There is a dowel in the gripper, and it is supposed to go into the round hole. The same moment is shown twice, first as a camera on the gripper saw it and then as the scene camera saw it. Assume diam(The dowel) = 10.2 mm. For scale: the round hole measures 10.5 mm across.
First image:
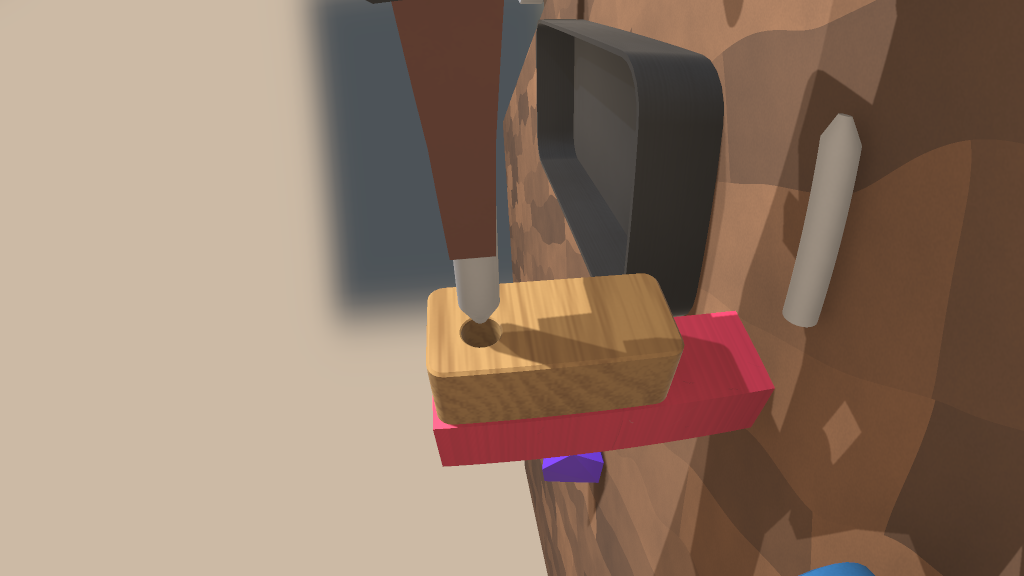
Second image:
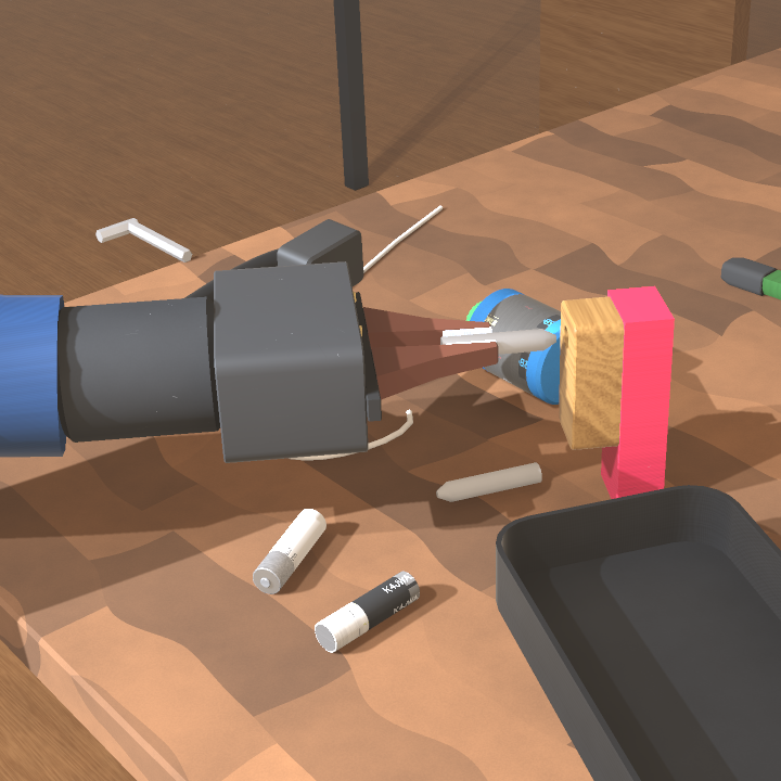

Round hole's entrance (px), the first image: (481, 331)
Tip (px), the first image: (480, 318)
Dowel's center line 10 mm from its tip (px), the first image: (478, 289)
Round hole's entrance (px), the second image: (566, 337)
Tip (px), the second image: (555, 338)
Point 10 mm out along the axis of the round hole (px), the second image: (544, 339)
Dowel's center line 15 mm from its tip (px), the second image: (523, 341)
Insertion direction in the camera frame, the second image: [0.99, -0.09, 0.07]
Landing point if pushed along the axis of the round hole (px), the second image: (566, 337)
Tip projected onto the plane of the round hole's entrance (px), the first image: (481, 331)
